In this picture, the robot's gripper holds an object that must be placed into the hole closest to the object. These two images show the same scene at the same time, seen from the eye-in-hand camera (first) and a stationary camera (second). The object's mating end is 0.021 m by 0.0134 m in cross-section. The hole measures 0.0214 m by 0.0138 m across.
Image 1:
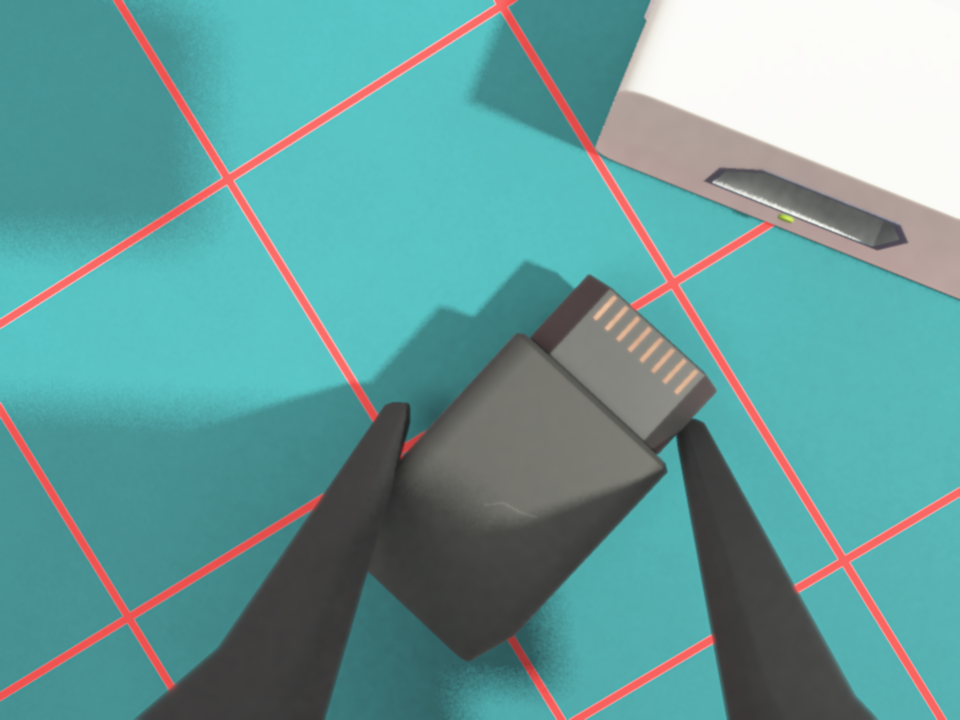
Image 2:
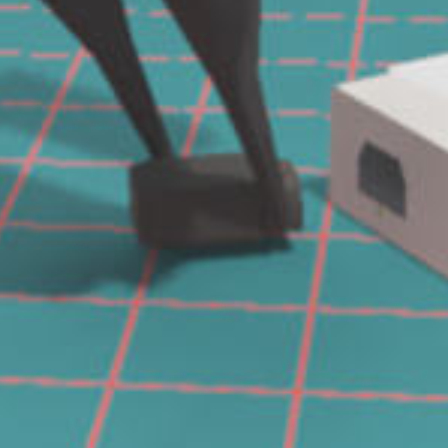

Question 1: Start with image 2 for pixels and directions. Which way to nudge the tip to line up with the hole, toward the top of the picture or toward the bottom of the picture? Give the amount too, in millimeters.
Down, 1.6 mm
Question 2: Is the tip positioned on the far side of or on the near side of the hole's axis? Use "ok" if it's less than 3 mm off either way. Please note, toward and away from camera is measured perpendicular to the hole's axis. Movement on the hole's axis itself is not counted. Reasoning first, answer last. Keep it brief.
Image 2: tip at [295, 192], hole at [381, 177]
Image 1: tip at [652, 331], hole at [809, 206]
Let g be the gap along the axis, d the offset away from image 2's camera, and s the offset downward in image 2
s ≈ -1.6 mm
In image 2 it looks 23.3 mm out along the axis: 0.86 g + 0.52 d = 23.3
In image 1 it looks -11.5 mm across the axis (right is positive): -0.97 d + 0.24 s = -11.5
Solving: g = 20.2 mm, d = 11.5 mm
Answer: Far side
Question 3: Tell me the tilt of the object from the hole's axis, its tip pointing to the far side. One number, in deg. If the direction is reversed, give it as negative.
-18
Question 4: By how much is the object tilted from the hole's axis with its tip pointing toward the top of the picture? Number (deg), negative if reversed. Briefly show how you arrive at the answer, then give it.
Tip at [295, 192]
30 mm back along its center line: [184, 201]
If it were straight, that would be at [197, 216]
The difference has a component of 18.0 px toward the top of the picture
At about 3.83 px/mm, that's 18.0 / 3.83 = 4.7 mm
Its tail end leans asin(4.7 / 30) = 9° that way, so its tip points toward the bottom of the picture
Answer: -9
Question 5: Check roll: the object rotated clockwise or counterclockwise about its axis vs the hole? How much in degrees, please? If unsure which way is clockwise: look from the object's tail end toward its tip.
Counterclockwise, 2°
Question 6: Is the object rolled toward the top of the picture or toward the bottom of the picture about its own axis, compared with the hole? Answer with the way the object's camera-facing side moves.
Up
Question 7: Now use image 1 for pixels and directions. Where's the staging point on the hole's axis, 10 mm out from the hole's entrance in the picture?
[776, 286]
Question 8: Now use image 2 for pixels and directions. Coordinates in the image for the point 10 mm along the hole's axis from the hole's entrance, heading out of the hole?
[350, 185]
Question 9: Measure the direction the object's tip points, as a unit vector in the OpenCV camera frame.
[0.98, -0.09, 0.16]
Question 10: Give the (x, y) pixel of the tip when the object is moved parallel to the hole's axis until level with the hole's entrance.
[359, 176]
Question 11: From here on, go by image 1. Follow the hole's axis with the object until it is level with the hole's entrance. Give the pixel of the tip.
[715, 177]
